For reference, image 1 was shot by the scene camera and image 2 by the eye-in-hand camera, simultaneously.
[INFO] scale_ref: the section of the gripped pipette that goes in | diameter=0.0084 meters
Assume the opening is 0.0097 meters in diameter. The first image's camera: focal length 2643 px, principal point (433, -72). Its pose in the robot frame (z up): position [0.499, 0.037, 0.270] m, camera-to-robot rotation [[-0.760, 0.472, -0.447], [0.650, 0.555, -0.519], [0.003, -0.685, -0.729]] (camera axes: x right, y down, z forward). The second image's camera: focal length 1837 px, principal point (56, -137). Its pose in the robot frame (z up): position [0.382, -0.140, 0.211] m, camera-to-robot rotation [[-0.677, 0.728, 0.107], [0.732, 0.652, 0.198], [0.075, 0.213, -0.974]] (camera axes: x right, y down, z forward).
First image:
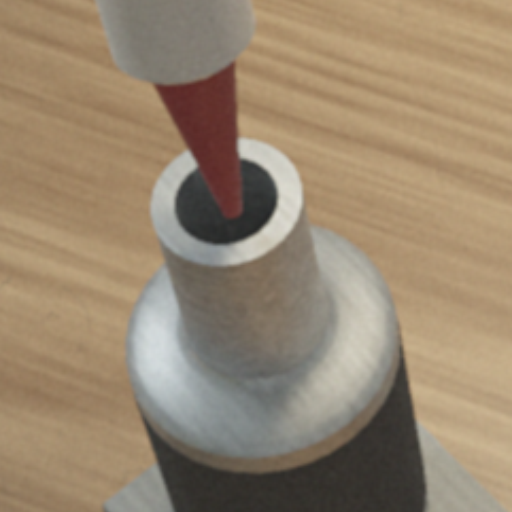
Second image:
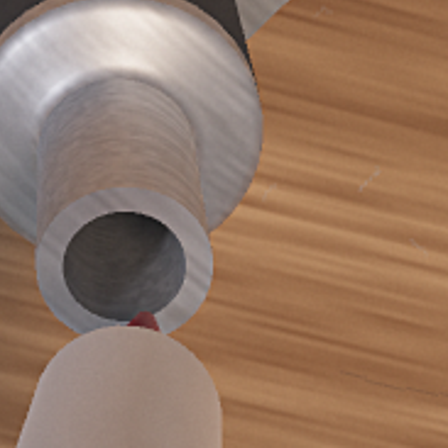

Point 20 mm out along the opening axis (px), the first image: (193, 72)
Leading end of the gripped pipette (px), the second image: (145, 321)
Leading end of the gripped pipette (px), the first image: (232, 211)
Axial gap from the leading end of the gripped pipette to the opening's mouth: 3.0 mm
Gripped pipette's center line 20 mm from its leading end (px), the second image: (127, 414)
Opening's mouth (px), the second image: (124, 266)
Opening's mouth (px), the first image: (226, 200)
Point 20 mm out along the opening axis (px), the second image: (134, 414)
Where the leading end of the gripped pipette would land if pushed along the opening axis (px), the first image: (237, 229)
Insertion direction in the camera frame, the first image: [0.08, 0.63, 0.77]
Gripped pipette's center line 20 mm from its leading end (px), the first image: (185, 41)
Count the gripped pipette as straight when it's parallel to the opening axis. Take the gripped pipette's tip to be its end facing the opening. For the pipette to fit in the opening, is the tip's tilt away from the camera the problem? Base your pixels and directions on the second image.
Yes
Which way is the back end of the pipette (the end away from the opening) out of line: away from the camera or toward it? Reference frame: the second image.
Toward it
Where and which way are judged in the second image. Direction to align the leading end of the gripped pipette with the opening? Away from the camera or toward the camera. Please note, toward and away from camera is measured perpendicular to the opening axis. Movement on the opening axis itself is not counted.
Toward
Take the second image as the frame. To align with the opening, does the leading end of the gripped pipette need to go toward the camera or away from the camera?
Toward
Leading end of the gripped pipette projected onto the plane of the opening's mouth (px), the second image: (143, 301)
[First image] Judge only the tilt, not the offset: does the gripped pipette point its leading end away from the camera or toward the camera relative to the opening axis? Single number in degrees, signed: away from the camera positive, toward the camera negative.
-14.7
